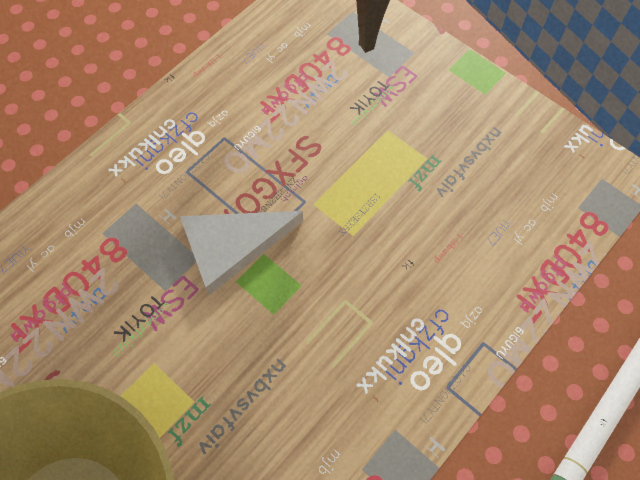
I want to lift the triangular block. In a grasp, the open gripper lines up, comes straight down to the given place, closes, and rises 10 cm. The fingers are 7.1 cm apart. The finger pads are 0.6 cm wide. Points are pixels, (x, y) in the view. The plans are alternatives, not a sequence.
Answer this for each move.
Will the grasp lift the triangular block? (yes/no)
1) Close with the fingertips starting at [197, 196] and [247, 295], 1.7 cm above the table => no
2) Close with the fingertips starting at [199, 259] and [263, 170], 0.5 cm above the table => no
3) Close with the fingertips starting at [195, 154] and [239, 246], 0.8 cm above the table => no
